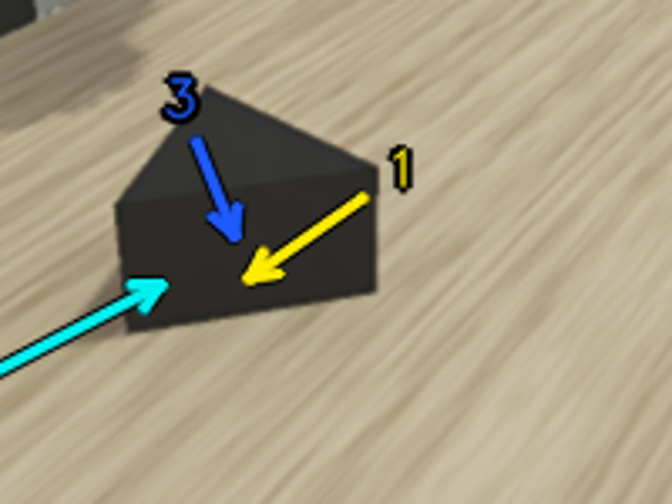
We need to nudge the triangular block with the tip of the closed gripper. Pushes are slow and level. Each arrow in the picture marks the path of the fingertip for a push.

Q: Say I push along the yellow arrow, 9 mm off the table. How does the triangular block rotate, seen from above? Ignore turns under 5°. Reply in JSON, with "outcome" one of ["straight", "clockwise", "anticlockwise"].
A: {"outcome": "clockwise"}

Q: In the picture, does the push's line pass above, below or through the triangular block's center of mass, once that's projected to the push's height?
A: Below it

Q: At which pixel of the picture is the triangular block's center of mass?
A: [236, 212]

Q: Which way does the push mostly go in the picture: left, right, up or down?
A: left

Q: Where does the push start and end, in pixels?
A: From [363, 197] to [249, 278]
